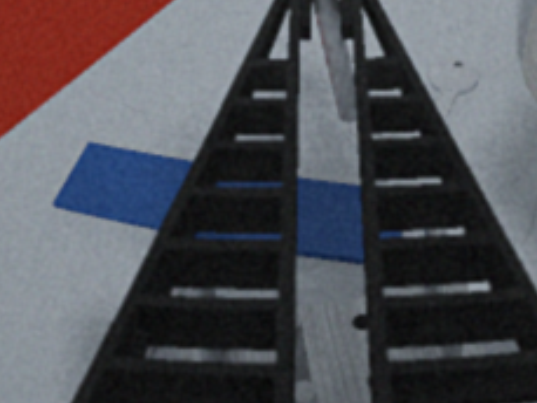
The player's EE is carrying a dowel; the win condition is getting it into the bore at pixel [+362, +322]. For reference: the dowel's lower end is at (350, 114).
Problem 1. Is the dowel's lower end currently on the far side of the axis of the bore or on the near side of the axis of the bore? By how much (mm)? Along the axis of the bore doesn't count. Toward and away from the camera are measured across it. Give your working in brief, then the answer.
Tip at (350, 114), bore at (362, 322)
Gap along the axis ≈ 71.5 mm
Pushed straight in, it lands at (360, 288)
Its miss has a component of 33.9 px to the far side
Scale that way ≈ 2.9 px/mm
Offset = 33.9 / 2.9 = 11.7 mm
So: far side, 11.7 mm

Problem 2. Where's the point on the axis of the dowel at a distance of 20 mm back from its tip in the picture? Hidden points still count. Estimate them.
(336, 50)

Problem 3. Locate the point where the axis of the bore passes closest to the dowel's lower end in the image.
(351, 151)
